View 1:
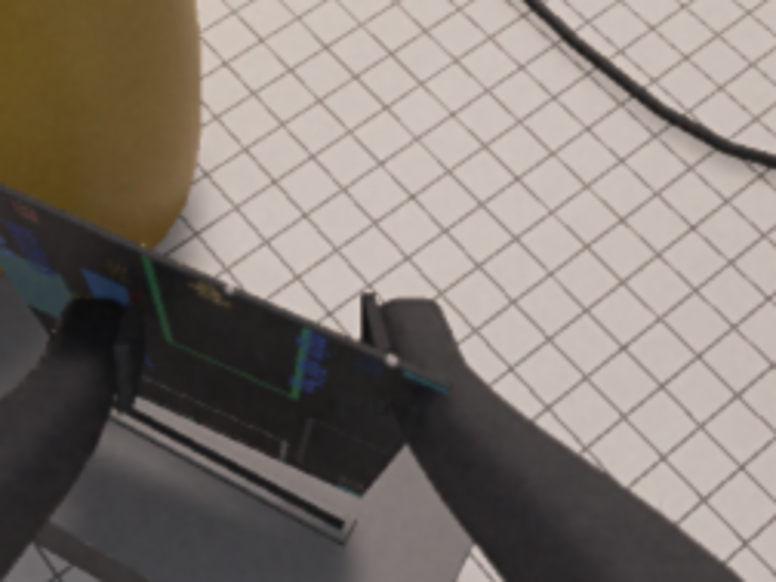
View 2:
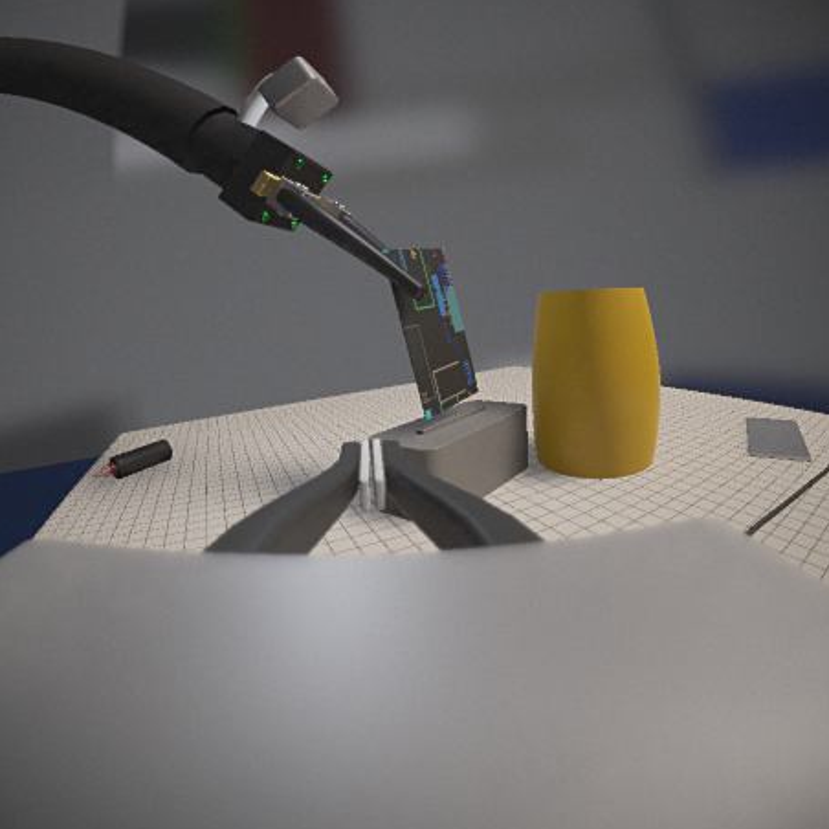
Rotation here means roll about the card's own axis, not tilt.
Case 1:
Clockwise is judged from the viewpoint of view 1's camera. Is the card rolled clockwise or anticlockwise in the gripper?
Clockwise
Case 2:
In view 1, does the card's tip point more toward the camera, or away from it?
Away
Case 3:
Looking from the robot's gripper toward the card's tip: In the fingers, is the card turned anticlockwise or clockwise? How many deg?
Clockwise, 25 deg
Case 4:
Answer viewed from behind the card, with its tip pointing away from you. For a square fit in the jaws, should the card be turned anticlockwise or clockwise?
Anticlockwise
